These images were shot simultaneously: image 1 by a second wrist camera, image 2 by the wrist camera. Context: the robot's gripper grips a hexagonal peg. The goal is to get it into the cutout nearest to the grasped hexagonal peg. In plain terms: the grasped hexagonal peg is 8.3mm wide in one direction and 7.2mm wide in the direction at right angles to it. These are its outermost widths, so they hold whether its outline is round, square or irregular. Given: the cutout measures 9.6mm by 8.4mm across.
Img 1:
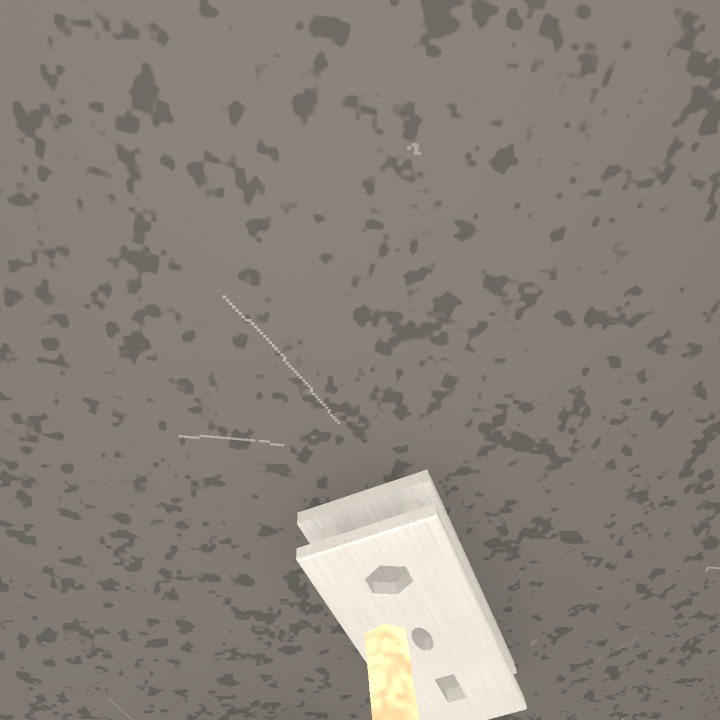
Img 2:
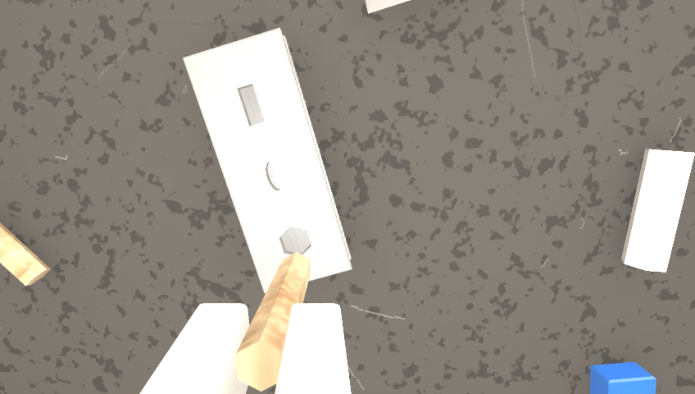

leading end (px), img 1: x=385, y=637
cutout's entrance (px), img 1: x=389, y=581
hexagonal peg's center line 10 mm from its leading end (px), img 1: x=392, y=693
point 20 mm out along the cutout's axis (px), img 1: x=401, y=679
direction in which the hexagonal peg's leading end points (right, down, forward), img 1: [-0.08, -0.55, 0.83]
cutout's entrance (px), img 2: x=295, y=242
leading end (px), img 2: x=296, y=266
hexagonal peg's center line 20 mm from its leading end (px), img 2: x=284, y=299
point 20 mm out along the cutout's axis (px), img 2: x=285, y=266
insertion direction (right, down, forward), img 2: [0.00, -0.18, 0.98]
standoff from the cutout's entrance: 13.6 mm
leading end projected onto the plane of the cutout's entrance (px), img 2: x=301, y=250
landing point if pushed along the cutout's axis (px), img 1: x=379, y=574
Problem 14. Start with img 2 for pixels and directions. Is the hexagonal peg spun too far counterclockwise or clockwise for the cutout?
Clockwise
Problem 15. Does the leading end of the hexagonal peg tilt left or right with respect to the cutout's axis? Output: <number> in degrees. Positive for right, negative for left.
1
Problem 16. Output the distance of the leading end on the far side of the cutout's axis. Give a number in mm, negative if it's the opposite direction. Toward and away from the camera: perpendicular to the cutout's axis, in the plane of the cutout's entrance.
1.7
